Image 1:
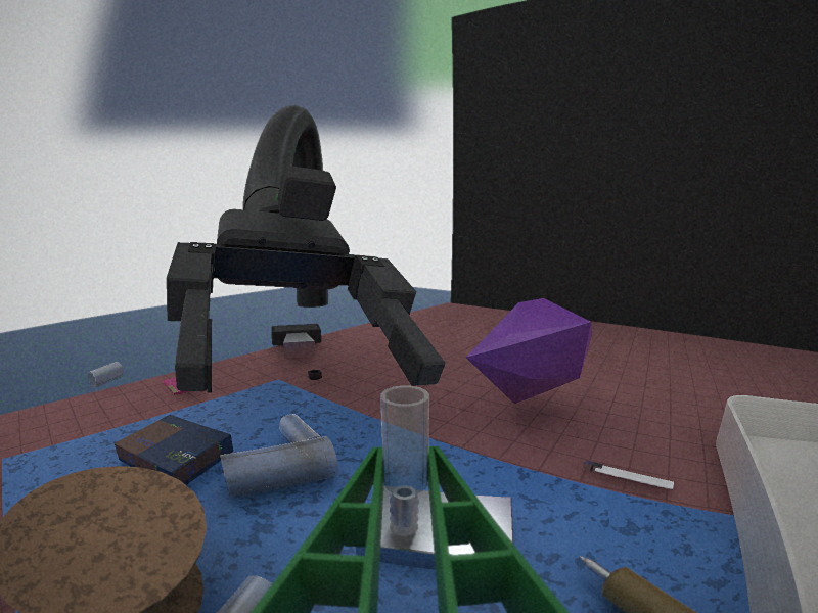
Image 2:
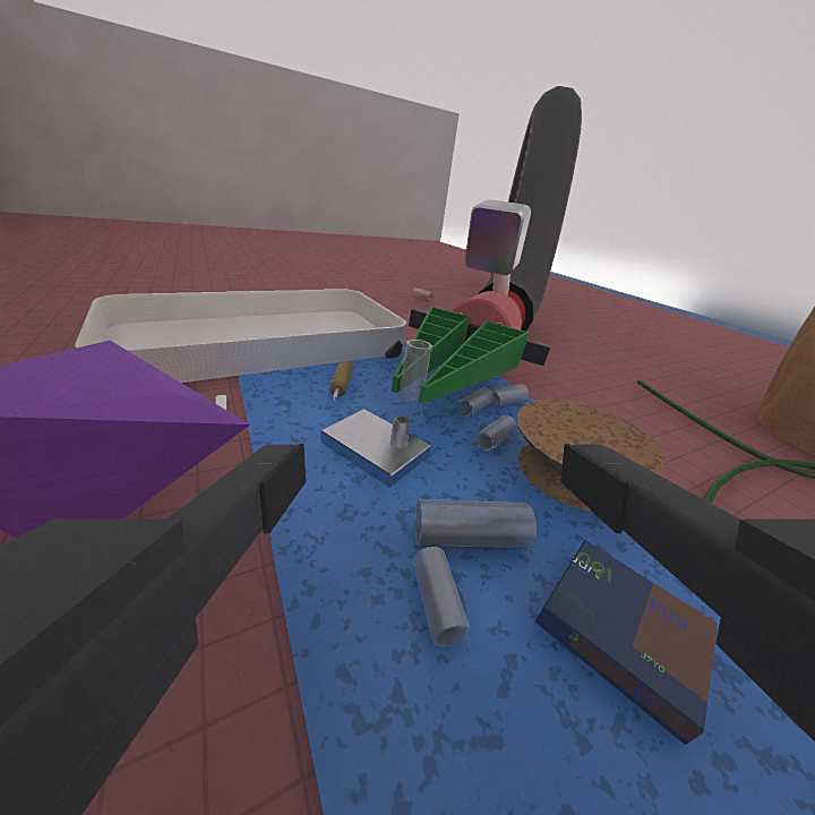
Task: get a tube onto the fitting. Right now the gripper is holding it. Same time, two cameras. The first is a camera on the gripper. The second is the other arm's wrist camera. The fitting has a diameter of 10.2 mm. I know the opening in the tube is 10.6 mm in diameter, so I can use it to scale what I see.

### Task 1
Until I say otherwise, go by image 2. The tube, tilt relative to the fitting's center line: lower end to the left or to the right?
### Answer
Left
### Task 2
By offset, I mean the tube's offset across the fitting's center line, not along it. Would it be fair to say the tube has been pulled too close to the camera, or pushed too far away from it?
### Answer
pushed
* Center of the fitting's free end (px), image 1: [404, 492]
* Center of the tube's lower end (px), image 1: [406, 483]
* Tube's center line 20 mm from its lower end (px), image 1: [405, 427]
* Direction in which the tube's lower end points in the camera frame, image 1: [0.01, 0.98, 0.21]
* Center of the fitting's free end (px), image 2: [401, 419]
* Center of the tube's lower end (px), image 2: [410, 395]
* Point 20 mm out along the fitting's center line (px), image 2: [405, 387]
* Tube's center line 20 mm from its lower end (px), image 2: [416, 362]
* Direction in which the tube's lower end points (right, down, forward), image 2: [-0.15, 0.86, 0.50]
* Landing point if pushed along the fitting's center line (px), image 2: [408, 411]
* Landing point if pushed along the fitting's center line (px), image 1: [405, 509]
